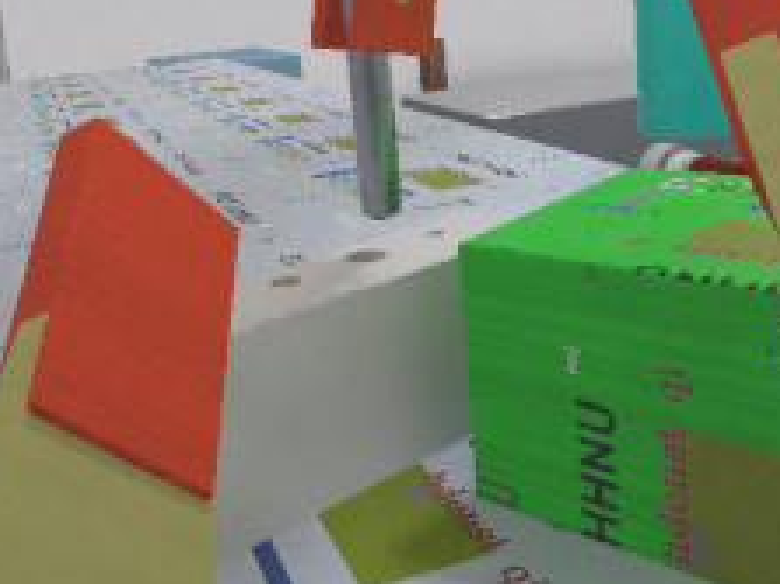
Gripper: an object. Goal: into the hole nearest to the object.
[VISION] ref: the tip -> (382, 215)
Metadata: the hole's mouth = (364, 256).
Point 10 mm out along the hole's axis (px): (360, 220)

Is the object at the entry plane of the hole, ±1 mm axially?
No

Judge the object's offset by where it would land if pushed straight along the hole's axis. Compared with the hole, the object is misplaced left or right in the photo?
Right

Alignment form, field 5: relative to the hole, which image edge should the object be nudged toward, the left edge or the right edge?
Left edge

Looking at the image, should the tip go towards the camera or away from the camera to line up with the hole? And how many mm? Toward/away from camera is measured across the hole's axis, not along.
Hard to tell from this view: somewhere between 14.0 mm towards and 0.0 mm. A closer look or another angle would help.
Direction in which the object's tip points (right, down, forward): [0.09, 0.97, 0.21]
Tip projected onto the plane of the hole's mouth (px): (385, 251)
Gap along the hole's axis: 10.2 mm
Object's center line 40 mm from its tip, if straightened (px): (369, 69)
